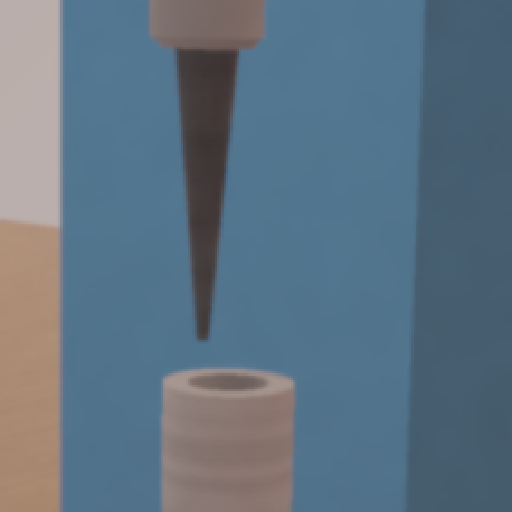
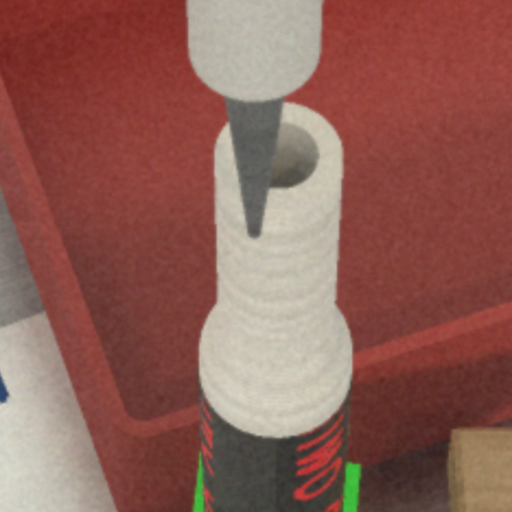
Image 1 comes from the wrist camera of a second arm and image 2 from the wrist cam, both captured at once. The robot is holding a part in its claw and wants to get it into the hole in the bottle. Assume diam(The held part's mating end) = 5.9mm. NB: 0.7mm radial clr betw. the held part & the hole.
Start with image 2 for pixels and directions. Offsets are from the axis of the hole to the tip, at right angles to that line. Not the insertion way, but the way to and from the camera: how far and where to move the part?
10 mm farther from the camera
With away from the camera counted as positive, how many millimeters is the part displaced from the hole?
-10 mm
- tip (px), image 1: (202, 339)
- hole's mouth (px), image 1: (228, 382)
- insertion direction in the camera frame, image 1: [-0.03, 0.97, 0.24]
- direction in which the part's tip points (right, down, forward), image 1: [-0.03, 0.97, 0.24]
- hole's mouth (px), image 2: (278, 154)
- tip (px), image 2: (254, 232)
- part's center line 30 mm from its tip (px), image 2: (254, 31)
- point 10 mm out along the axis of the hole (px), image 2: (279, 92)
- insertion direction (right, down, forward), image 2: [0.01, 0.62, 0.78]
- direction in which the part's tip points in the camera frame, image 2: [0.01, 0.62, 0.78]
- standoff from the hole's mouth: 2 mm
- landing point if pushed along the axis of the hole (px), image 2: (254, 244)
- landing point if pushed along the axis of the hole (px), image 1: (202, 360)
